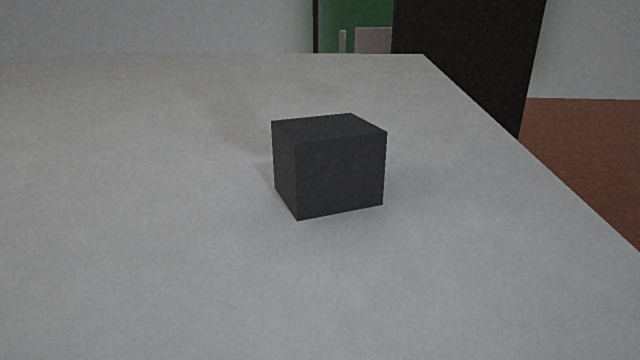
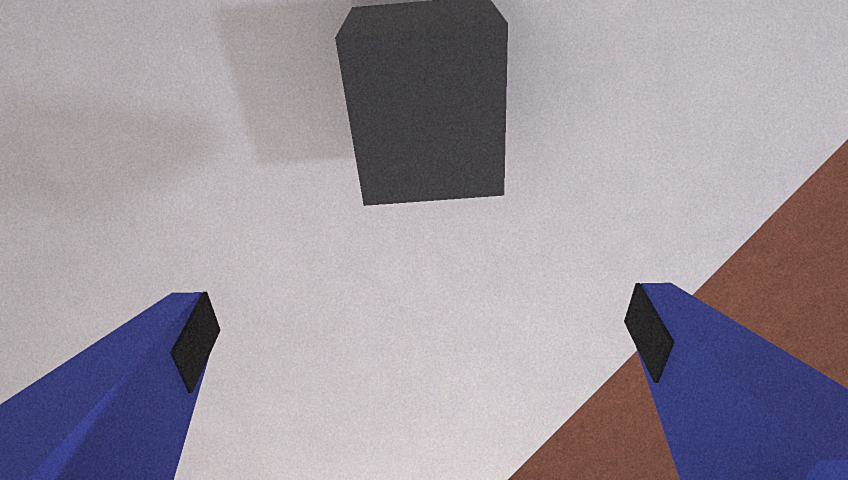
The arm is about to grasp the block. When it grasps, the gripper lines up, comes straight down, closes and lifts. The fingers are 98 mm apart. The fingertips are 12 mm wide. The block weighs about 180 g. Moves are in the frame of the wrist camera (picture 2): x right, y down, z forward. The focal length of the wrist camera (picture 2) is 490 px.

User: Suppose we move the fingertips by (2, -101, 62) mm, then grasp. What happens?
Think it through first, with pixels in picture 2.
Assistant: Open fingertips: (294, 7) and (564, 3)
Their height above the table: 31 mm
Way in: clear.
The fingers overlap it by 24 mm from their tips.
Width at the pads: 56 mm
Once gripped, the pads press on it head-on.
Weight: about 180 g
Center of mass: (426, 99), 32 mm horizontally from the middle of where it's gripped
The pads can hold that.
Answer: It's held firmly, and lifts cleanly.

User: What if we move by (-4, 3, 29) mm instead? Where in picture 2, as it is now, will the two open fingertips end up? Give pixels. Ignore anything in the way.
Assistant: (243, 305) and (575, 298)

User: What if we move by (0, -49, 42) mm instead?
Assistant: (270, 140) and (574, 135)

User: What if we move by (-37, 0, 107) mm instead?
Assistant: (234, 276) and (450, 272)

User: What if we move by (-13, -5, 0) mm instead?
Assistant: (158, 288) and (573, 280)
